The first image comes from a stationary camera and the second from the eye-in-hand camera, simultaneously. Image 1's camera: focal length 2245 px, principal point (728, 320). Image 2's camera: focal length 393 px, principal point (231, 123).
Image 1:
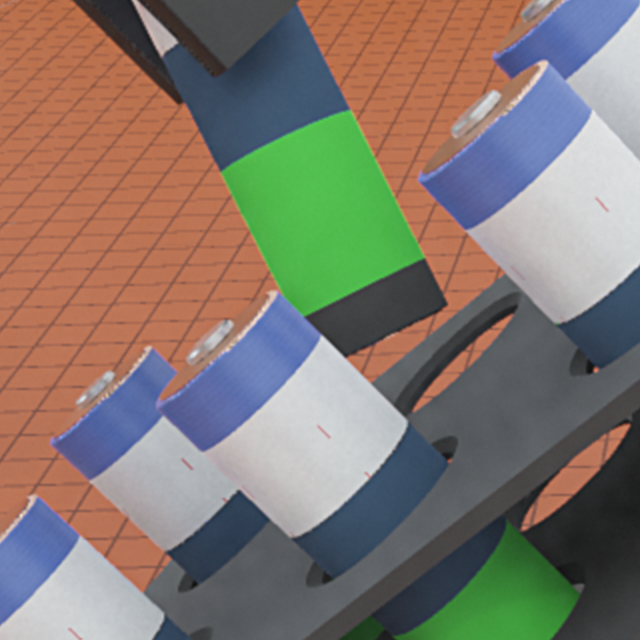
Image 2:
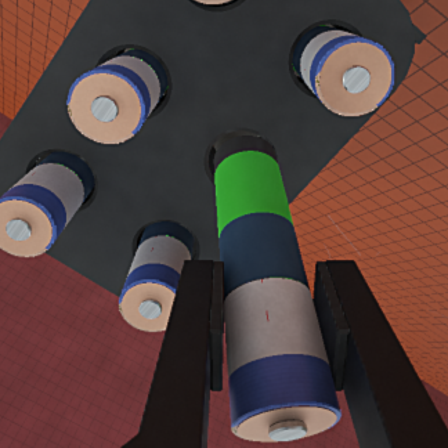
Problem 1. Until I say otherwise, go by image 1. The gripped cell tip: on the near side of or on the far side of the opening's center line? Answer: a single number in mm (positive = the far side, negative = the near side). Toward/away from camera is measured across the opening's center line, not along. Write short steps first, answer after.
Image 1: tip at (385, 338), opening at (455, 355)
Image 2: tip at (244, 158), opening at (240, 162)
Let g be the gap along the axis, d the offset away from image 1's camera, and s the offset to the right in image 1
s ≈ -4.8 mm
In image 1 it looks 7.7 mm out along the axis: 0.98 g + 0.18 d = 7.7
In image 2 it looks 1.2 mm across the axis (right is positive): 0.97 d - 0.26 s = 1.2
Solving: g = 7.9 mm, d = 0.0 mm
So: 0.0

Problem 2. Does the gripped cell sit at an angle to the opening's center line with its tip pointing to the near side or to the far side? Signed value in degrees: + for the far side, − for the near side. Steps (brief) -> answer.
If it were straight, the gripped cell would be seen about 81° from end-on
It's seen about 90° from end-on
Its tail end leans 90 - 81 = 9° to the far side, so its tip points to the near side
So: -9

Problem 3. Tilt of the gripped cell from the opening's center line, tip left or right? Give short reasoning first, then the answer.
Tip at (385, 338)
30 mm back along its center line: (279, 128)
If it were straight, that would be at (217, 169)
The difference has a component of 72.9 px right
At about 7.97 px/mm, that's 72.9 / 7.97 = 9.1 mm
Its tail end leans asin(9.1 / 30) = 18° that way, so its tip points left
So: left
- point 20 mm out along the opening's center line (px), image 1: (346, 244)
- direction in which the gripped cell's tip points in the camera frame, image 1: [0.44, 0.89, 0.07]
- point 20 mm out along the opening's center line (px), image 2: (242, 192)
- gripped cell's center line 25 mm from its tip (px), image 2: (255, 227)
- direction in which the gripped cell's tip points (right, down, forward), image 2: [-0.08, -0.60, 0.79]
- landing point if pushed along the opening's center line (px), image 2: (243, 148)
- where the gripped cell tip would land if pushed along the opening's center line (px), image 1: (428, 381)

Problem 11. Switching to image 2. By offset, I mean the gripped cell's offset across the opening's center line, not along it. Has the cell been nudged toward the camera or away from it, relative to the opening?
Toward it

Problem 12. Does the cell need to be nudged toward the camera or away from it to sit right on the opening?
Away from it
